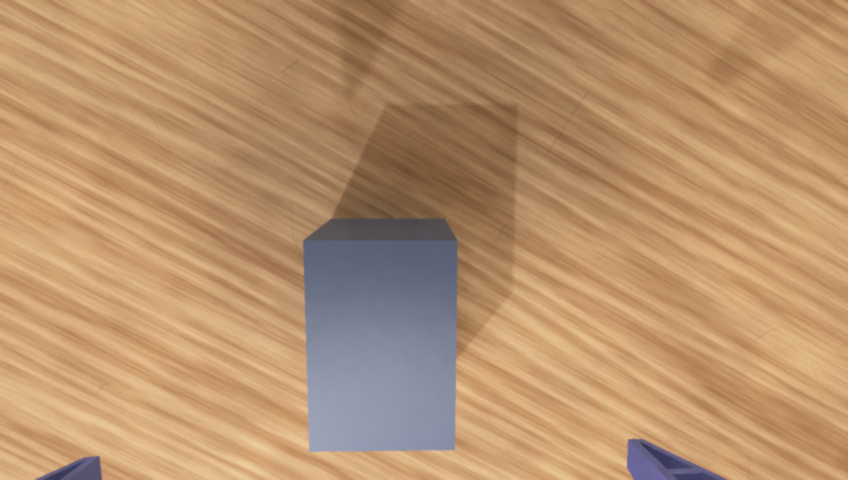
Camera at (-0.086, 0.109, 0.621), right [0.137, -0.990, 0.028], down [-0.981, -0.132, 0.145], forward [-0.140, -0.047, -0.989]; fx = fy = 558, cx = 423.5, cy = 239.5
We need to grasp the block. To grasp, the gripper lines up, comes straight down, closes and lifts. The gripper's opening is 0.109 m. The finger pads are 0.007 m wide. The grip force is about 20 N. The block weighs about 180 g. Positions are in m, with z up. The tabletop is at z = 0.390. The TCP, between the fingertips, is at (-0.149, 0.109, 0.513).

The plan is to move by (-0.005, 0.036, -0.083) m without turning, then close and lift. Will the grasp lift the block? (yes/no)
no

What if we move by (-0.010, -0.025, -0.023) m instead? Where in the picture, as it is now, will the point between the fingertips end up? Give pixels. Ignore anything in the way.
(468, 459)
